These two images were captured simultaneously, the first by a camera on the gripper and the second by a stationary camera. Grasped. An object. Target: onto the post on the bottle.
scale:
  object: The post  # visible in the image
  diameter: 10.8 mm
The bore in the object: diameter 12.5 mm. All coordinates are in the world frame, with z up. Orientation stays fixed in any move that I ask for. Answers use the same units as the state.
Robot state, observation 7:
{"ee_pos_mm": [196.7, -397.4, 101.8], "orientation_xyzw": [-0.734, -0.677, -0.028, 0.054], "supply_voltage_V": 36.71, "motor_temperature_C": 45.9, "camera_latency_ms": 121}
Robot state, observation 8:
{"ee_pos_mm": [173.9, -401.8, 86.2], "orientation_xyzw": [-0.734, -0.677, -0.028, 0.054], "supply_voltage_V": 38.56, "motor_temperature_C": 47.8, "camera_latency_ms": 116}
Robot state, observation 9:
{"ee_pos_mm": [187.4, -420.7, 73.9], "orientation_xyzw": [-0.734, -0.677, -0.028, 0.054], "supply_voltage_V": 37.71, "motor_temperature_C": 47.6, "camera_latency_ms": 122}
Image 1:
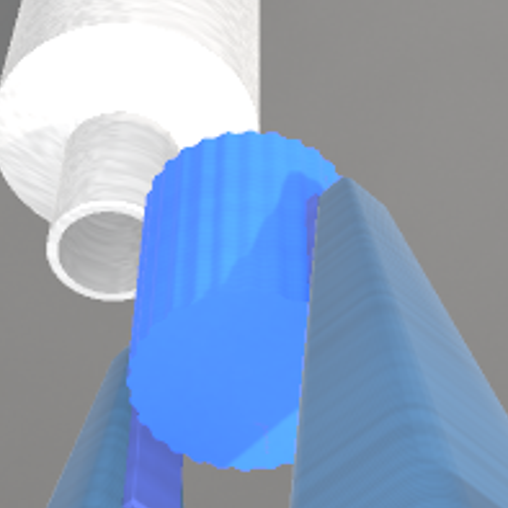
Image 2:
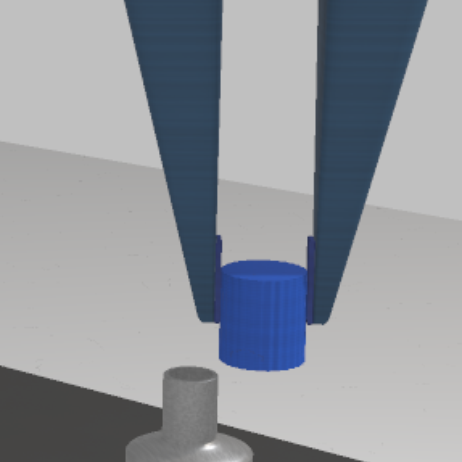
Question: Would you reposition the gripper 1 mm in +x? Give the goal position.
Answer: [188.4, -420.7, 73.9]
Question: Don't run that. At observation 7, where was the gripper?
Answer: [196.7, -397.4, 101.8]
